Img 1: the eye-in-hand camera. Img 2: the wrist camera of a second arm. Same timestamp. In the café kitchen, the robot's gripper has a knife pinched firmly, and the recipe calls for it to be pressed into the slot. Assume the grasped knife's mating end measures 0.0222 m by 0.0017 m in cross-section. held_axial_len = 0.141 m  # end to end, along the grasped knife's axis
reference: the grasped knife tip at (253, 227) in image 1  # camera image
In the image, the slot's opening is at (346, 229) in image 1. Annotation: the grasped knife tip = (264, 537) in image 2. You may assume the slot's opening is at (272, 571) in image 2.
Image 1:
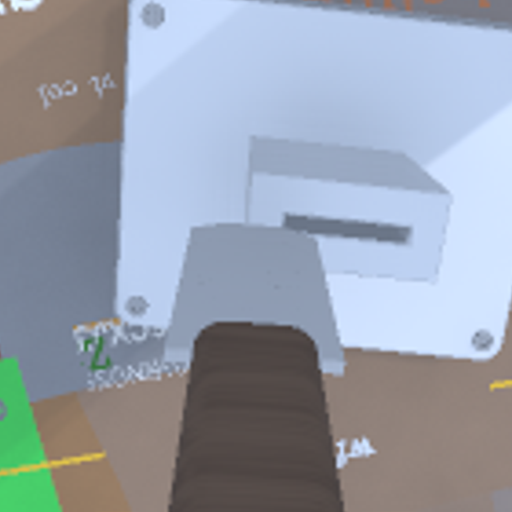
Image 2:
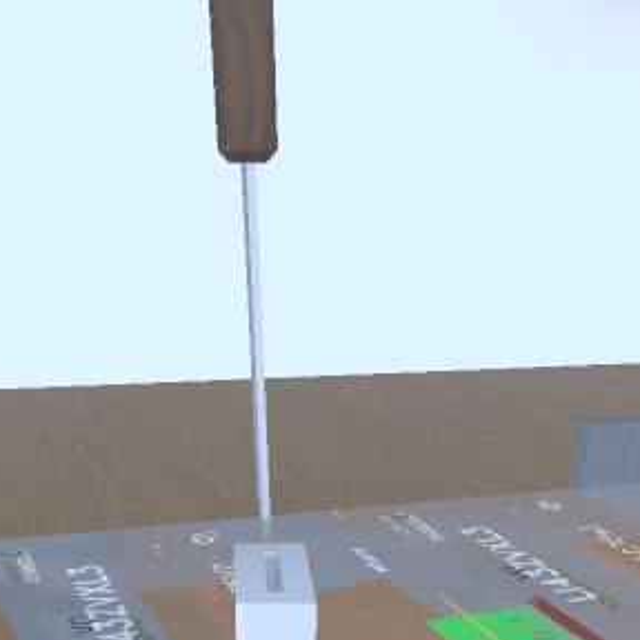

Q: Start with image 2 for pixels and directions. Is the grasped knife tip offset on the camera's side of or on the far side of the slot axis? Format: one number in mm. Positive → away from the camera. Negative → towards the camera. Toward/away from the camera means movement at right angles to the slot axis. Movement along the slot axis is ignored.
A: 17.4
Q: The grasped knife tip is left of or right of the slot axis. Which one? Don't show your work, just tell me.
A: left
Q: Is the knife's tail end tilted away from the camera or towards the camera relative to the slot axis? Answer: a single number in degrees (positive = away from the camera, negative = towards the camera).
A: 0
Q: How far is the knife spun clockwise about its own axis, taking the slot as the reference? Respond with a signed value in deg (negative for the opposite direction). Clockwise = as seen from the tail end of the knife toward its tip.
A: -1
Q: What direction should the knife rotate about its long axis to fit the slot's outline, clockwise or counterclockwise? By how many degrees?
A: clockwise, 1 degree
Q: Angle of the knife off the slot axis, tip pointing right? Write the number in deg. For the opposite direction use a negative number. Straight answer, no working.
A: 2
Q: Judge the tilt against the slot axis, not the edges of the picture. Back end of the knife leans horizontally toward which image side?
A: Left
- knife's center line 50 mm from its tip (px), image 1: (254, 307)
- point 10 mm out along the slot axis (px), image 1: (351, 240)
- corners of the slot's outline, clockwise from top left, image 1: (285, 214), (410, 228), (407, 244), (283, 231)
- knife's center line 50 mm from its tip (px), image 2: (253, 296)
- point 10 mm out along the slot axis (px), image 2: (272, 526)
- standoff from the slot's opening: 1.6 mm
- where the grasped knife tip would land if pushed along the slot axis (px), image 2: (264, 544)
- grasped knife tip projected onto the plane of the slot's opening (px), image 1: (253, 225)
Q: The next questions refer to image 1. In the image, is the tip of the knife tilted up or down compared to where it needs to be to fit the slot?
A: up
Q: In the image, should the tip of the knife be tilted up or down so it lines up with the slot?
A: down
